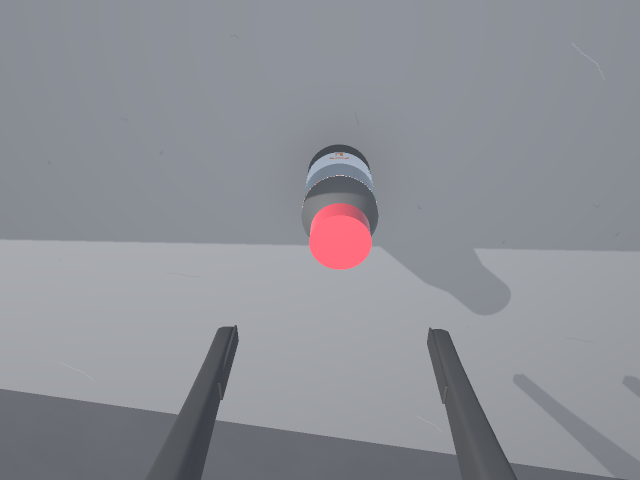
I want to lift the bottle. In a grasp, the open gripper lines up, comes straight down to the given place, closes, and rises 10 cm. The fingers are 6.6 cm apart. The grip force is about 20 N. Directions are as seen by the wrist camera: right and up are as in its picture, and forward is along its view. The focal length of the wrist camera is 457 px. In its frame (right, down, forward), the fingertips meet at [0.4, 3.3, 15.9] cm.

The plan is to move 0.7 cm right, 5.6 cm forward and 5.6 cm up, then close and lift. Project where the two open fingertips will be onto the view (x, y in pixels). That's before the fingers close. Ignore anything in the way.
[274, 189] and [414, 190]

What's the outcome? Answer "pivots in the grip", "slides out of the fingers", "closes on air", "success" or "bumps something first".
slides out of the fingers

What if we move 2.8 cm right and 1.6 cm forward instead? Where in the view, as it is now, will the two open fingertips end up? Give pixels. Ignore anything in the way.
[318, 324] and [491, 326]

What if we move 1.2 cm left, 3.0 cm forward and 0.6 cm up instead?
[222, 302] and [381, 304]

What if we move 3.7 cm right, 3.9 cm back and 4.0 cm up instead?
[352, 211] and [605, 212]

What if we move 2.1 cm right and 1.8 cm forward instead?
[301, 323] and [472, 325]

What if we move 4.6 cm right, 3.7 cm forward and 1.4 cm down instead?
[359, 348] and [514, 351]

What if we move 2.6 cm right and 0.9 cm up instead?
[312, 306] and [503, 308]

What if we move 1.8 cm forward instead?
[246, 323] and [416, 325]
